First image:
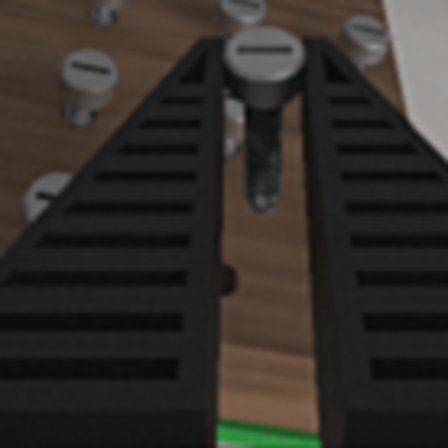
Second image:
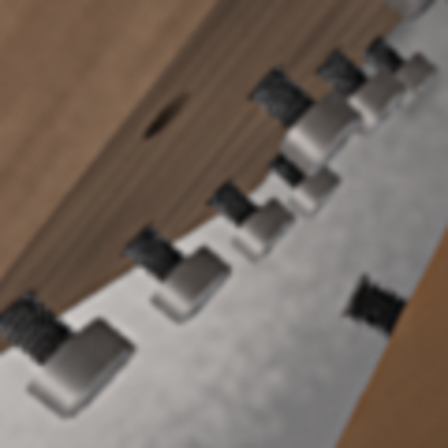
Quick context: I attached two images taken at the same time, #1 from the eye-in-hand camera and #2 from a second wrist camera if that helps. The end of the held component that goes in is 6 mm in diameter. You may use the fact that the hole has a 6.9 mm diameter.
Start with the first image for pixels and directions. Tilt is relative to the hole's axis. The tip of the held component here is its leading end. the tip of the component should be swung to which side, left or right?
left
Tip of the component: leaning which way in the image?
Right
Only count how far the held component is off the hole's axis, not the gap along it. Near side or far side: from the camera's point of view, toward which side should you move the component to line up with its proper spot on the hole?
Far side
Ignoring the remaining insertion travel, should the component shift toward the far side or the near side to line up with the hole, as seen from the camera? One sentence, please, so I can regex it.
It should shift toward the far side.
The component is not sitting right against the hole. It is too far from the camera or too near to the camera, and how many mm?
Too near to the camera, by 4 mm.
